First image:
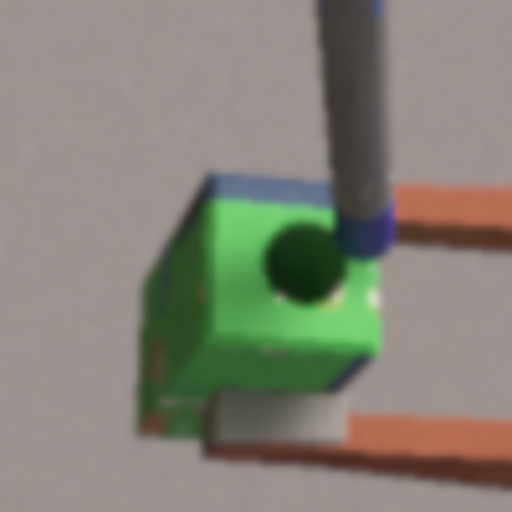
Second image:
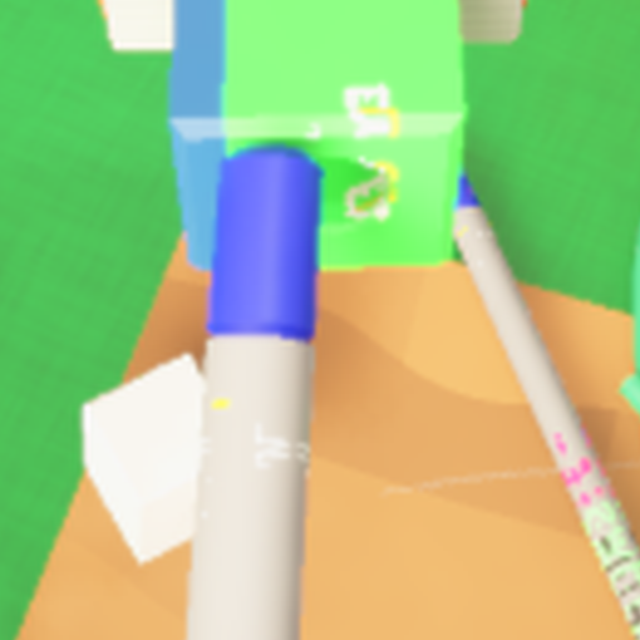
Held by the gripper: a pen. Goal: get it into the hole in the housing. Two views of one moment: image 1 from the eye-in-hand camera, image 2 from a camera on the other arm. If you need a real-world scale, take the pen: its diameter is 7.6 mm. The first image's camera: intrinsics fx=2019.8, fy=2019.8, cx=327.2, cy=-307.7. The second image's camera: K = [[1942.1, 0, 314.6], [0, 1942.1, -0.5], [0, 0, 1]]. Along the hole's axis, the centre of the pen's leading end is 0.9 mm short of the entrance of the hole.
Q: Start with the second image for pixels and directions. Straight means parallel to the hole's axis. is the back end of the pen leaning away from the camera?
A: yes
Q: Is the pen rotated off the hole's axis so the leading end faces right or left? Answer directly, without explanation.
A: right
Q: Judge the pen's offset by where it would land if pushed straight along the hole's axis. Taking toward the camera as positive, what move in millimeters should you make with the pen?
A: -7.5 mm
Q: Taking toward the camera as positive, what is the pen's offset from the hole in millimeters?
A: 7.5 mm
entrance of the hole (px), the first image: [304, 263]
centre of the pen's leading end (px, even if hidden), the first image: [365, 236]
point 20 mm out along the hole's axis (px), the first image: [347, 208]
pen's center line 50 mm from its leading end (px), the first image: [354, 45]
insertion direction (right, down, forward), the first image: [-0.25, 0.54, 0.80]
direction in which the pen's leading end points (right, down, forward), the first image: [0.04, 0.61, 0.79]
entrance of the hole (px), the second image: [323, 196]
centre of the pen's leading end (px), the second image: [272, 155]
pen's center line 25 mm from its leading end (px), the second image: [250, 512]
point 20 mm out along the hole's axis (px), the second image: [329, 446]
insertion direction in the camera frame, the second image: [-0.02, -0.80, 0.59]
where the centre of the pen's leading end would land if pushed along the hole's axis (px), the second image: [272, 144]
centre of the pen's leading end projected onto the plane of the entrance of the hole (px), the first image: [363, 239]
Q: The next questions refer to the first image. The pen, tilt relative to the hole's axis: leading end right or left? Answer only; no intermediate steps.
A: right
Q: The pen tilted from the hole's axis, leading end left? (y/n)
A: no
